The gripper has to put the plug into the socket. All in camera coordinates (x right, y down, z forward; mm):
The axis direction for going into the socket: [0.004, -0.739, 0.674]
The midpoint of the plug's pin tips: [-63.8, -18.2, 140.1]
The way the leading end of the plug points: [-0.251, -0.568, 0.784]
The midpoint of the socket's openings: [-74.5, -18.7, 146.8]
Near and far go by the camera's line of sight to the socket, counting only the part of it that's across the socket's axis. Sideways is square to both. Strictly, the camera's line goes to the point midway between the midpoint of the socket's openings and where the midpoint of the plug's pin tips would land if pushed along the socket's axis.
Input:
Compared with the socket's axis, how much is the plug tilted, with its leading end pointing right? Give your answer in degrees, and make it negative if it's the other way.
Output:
-5
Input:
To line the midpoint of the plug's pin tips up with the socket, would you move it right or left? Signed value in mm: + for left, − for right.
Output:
+6
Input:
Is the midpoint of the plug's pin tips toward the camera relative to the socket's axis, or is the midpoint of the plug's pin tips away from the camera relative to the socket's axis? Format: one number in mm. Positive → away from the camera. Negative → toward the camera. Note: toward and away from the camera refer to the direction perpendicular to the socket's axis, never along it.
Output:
-10
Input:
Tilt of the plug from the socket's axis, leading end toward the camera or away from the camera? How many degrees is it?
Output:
away, 18°
